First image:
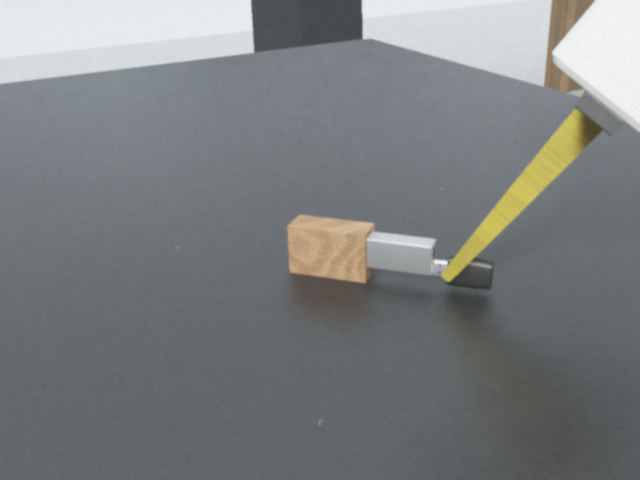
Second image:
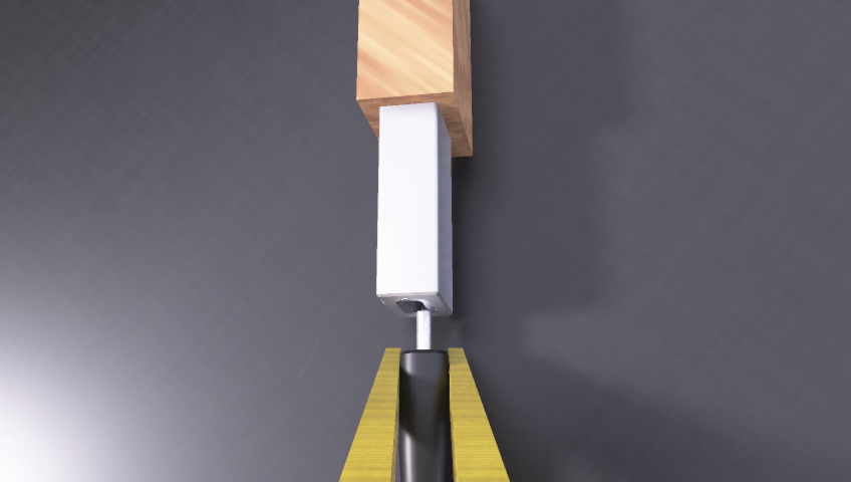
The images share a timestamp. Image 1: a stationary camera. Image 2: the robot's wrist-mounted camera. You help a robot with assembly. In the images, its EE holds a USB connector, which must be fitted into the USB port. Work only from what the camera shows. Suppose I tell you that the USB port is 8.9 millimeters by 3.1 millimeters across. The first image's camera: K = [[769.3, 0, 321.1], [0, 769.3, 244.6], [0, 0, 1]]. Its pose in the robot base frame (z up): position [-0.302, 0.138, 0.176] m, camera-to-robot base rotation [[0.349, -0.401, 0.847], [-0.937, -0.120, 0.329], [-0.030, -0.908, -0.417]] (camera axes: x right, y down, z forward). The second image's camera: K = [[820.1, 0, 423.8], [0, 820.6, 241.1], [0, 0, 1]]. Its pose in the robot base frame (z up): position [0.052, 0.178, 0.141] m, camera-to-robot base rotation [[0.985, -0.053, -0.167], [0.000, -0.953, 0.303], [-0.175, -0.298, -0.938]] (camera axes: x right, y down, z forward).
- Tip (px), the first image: (433, 267)
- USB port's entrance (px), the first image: (433, 257)
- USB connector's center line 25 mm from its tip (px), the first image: (485, 274)
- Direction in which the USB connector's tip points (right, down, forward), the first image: [-0.94, -0.12, 0.33]
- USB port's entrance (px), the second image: (416, 306)
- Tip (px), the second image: (424, 315)
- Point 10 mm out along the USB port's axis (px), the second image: (416, 369)
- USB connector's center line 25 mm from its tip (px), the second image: (424, 471)
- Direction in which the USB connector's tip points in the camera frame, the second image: [0.00, -0.95, 0.30]
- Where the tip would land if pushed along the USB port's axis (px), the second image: (424, 314)
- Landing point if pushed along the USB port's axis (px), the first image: (433, 267)

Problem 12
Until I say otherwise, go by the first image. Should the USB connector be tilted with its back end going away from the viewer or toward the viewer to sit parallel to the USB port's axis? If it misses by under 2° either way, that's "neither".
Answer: neither

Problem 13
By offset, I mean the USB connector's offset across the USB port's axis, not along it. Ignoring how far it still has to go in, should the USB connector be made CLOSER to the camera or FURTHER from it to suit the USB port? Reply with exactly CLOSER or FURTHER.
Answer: CLOSER

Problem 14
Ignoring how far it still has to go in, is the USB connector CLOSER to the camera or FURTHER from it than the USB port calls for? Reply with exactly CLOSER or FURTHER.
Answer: FURTHER

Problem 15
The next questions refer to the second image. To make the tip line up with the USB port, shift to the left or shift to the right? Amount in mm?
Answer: Left, 1.3 mm

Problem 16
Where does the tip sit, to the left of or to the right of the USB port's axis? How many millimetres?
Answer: Right, 1.3 mm
